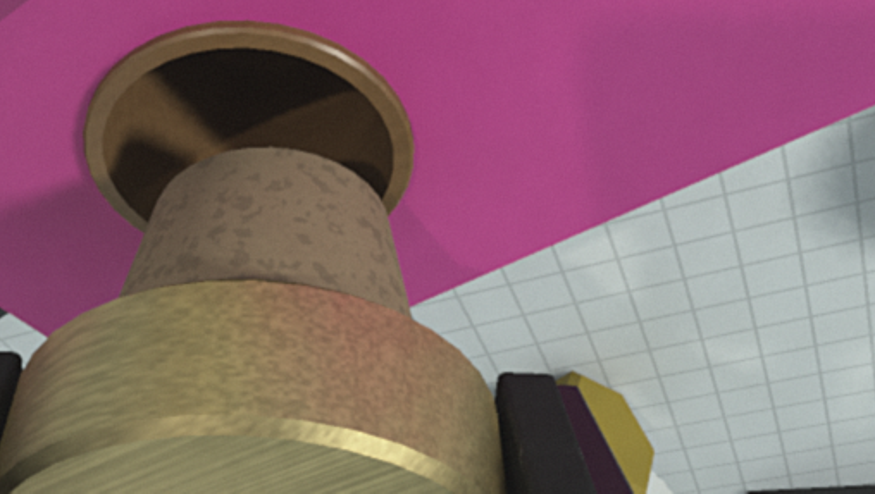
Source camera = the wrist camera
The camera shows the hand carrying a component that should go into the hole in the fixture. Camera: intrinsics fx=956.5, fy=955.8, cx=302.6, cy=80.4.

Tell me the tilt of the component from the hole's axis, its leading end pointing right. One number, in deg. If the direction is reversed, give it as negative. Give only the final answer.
0
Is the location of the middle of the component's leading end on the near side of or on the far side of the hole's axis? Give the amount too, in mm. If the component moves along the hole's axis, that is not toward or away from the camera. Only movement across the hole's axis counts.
Far side, 6.9 mm
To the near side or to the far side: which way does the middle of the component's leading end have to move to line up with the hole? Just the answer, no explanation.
Near side
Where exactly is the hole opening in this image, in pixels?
[248, 162]
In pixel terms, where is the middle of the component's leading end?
[271, 232]
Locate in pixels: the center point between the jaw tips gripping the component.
[258, 423]
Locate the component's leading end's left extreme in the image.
[153, 222]
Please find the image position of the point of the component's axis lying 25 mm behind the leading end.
[256, 434]
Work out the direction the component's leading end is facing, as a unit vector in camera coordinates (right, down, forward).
[0.03, -0.64, 0.77]
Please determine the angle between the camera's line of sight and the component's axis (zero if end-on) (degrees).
49°
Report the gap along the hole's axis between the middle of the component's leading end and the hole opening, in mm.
4.1 mm
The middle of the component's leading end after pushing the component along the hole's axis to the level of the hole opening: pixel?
[273, 206]
